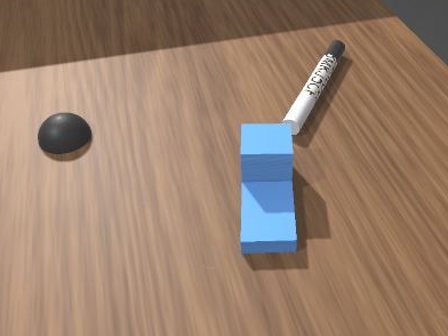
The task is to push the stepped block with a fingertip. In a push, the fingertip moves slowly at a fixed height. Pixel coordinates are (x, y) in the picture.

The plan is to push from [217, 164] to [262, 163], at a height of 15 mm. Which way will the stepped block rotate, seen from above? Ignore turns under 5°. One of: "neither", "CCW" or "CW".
CW
